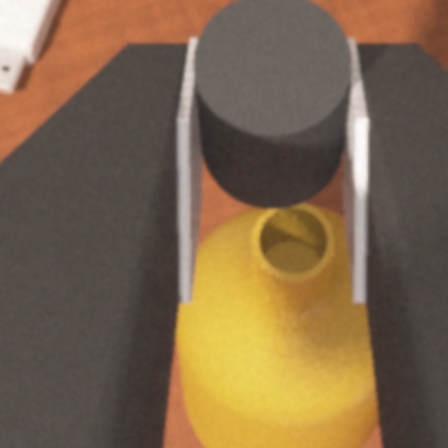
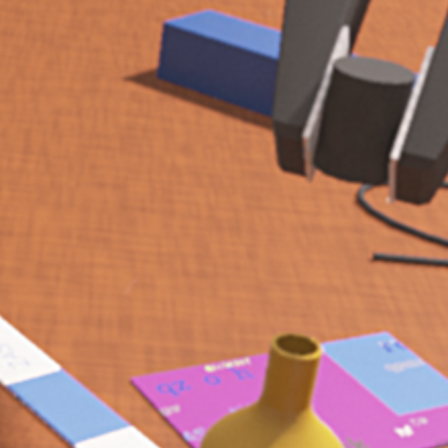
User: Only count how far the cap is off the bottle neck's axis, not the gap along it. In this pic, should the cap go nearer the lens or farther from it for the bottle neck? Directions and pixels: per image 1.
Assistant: Farther
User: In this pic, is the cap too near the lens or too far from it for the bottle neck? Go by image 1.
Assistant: Too near
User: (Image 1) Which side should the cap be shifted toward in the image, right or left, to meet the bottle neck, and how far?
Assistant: Right, 2.8 mm
